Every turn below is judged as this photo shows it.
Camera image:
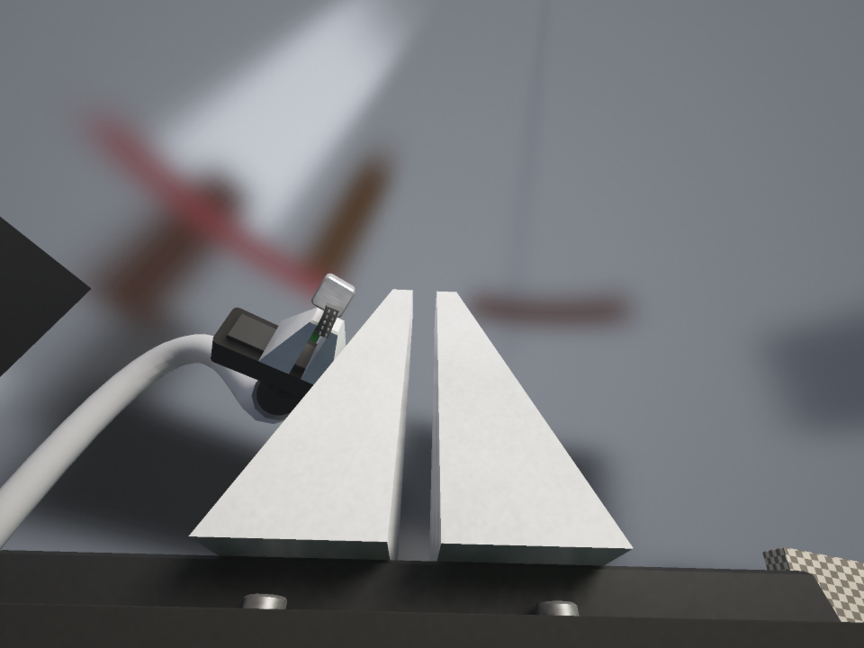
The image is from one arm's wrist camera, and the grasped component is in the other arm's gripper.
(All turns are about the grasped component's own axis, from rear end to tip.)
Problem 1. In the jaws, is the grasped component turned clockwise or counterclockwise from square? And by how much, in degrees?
6.1 deg counterclockwise
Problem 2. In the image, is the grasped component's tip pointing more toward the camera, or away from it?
Toward
